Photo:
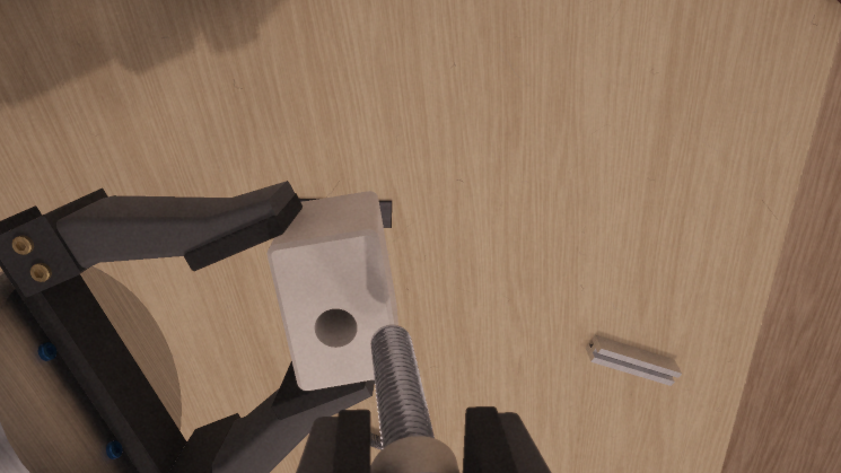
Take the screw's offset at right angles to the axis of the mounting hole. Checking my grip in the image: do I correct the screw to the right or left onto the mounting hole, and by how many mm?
Left, 13.5 mm
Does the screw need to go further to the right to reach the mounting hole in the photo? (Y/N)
N
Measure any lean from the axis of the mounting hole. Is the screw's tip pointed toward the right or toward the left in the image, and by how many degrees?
Toward the left, 4°
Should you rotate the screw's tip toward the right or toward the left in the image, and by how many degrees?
Toward the right, 4°
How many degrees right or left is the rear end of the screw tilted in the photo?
4° right.
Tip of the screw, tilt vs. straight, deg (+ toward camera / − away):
4°
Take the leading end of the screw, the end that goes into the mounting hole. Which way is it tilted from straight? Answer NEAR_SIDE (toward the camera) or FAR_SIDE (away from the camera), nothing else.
NEAR_SIDE
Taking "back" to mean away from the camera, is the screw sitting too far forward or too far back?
too far forward
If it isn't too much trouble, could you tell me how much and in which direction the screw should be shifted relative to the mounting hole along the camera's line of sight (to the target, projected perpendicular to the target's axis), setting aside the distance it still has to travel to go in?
1.9 mm away from the camera
